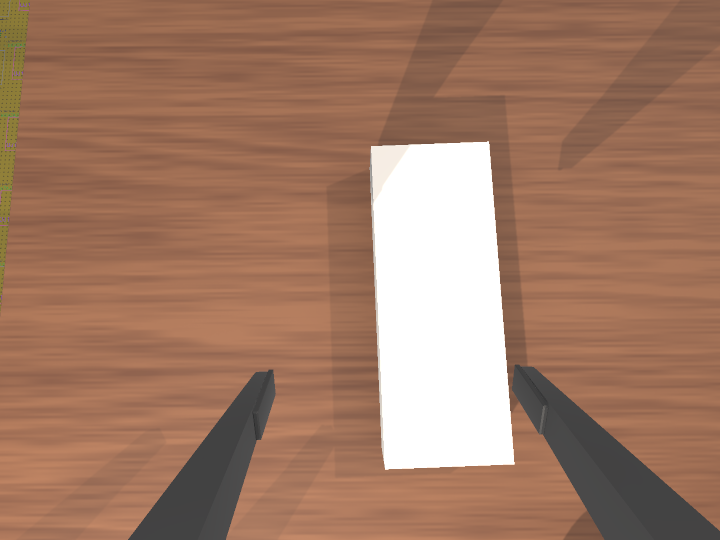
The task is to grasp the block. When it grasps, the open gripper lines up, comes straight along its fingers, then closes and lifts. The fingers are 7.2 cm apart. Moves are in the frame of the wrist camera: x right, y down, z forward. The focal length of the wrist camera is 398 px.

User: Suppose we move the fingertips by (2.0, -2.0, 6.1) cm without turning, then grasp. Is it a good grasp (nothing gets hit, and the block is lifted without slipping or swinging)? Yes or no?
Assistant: Yes

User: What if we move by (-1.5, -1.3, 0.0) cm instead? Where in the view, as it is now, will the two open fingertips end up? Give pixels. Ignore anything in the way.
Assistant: (226, 336) and (464, 332)
